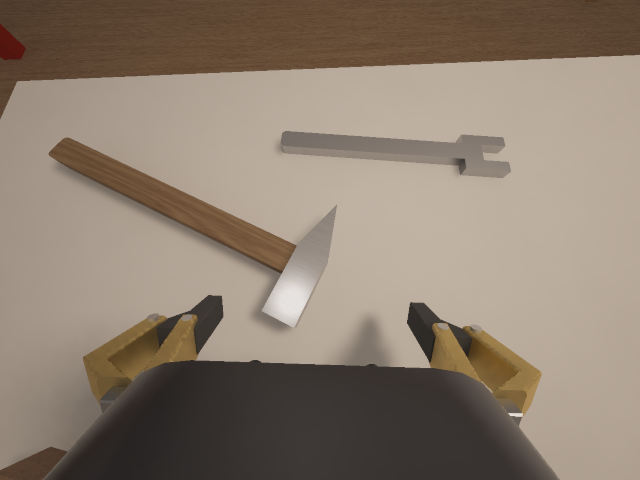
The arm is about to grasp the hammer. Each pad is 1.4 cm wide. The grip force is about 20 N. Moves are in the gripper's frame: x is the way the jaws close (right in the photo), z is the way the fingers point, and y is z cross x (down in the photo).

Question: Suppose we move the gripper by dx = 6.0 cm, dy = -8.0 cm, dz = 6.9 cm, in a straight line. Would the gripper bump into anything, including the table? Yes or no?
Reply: No

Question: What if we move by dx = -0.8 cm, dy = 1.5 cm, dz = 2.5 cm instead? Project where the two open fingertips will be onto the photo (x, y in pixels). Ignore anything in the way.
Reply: (227, 306) and (381, 311)

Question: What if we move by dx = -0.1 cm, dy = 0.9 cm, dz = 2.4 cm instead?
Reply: (236, 298) and (393, 304)

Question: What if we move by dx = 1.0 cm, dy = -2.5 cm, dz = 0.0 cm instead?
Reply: (237, 265) and (432, 272)

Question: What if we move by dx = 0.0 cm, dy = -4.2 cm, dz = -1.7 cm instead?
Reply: (200, 244) and (434, 253)

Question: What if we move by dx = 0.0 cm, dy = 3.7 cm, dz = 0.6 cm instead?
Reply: (230, 353) and (396, 358)
